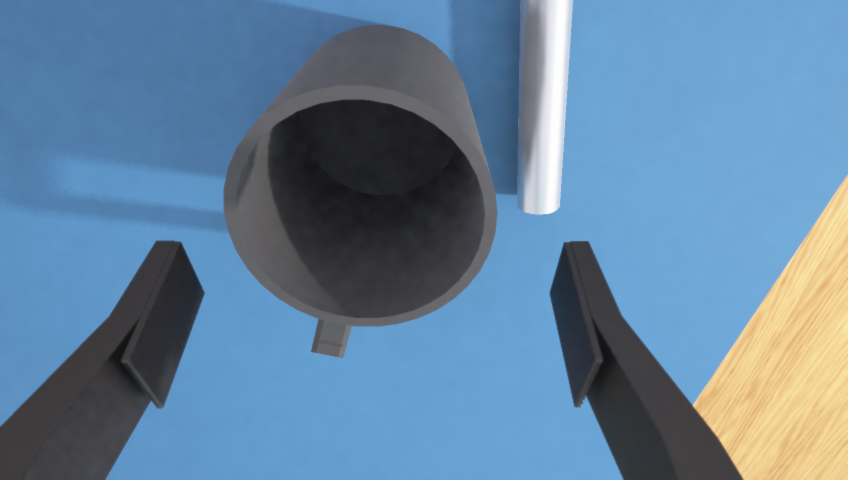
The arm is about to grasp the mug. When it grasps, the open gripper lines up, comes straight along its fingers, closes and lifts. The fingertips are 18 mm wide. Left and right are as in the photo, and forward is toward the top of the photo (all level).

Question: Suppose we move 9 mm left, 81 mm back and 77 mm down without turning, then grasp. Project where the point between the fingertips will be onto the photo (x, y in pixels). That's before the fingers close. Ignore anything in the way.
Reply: (376, 324)

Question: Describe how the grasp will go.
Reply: The fingers miss it, and close on air.
